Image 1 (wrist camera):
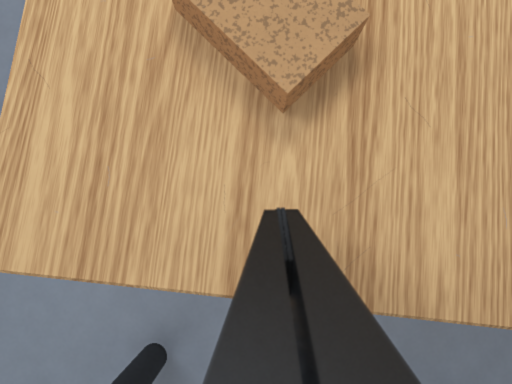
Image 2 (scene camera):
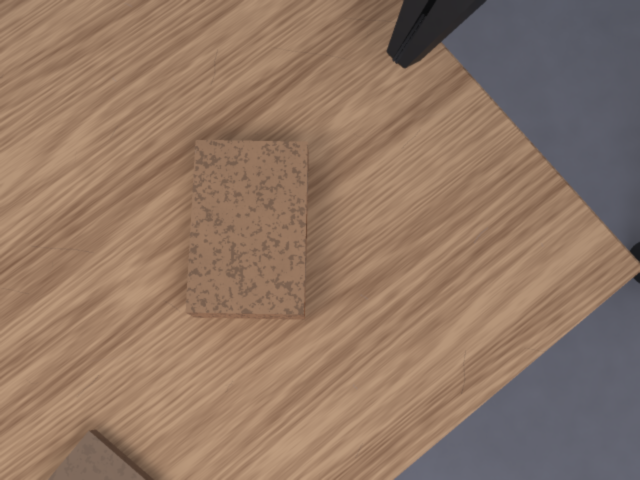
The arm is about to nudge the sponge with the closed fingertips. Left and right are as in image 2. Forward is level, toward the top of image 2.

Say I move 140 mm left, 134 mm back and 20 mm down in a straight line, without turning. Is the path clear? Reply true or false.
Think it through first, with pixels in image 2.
Path of the gripper's tip: (402, 58) to (136, 312)
Height above the table: 41 mm to 21 mm
After 90 mm, a finger hits the sponge at (289, 165).
Answer: false
